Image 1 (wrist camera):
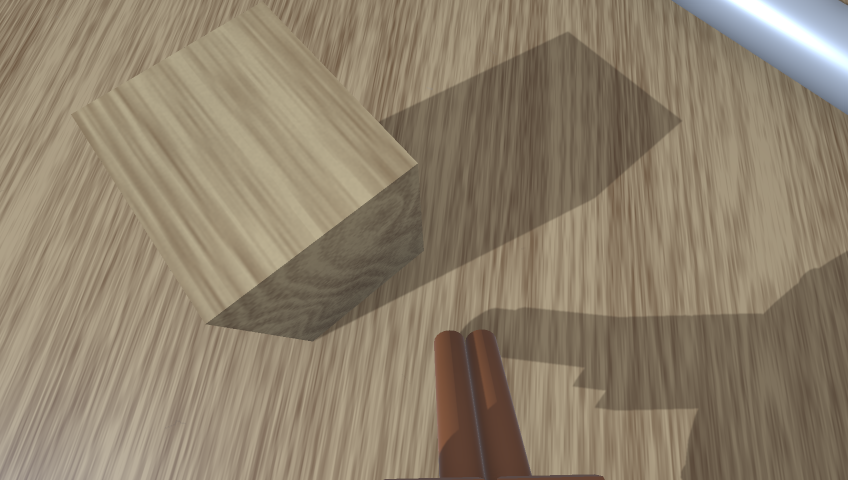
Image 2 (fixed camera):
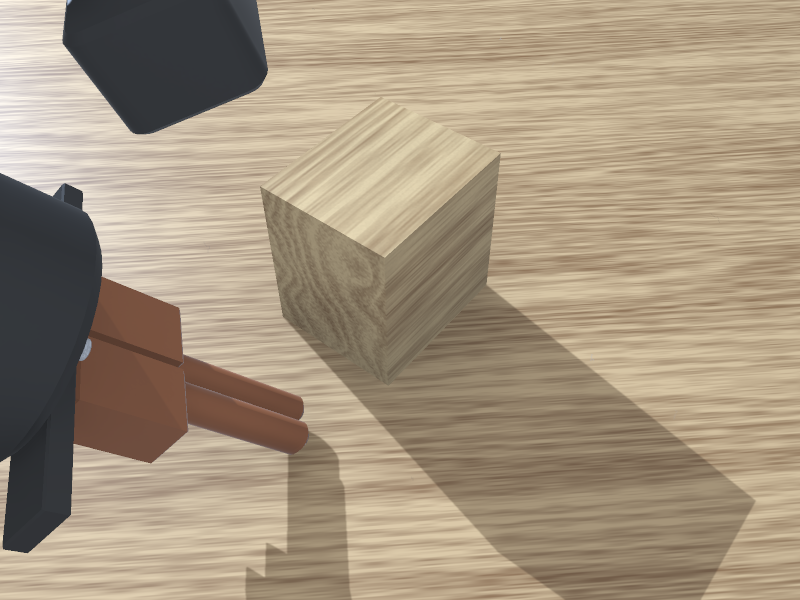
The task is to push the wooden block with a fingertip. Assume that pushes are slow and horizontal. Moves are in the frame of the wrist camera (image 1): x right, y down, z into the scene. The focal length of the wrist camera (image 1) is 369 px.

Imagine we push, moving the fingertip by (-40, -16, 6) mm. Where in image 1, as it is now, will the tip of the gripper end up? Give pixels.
(335, 283)

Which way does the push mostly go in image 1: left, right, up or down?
left

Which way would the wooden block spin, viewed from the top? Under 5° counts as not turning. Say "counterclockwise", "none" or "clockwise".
clockwise

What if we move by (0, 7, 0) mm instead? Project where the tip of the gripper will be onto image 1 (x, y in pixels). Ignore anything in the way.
(464, 363)

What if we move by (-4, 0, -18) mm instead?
(455, 359)
